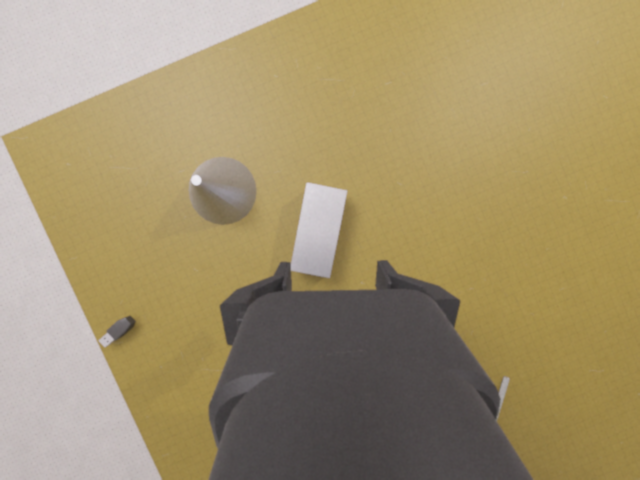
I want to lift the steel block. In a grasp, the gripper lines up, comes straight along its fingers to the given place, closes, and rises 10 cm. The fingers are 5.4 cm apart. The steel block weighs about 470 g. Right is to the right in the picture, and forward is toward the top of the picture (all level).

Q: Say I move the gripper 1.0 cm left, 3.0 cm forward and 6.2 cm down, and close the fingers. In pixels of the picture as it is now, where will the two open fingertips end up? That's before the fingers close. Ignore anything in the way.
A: (287, 227) and (349, 226)

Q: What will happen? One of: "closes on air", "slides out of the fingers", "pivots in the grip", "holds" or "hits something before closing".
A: holds

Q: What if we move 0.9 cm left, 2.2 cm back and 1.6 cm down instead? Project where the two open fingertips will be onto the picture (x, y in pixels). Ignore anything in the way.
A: (280, 301) and (357, 299)

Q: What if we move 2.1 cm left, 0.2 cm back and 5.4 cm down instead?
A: (273, 266) and (336, 265)
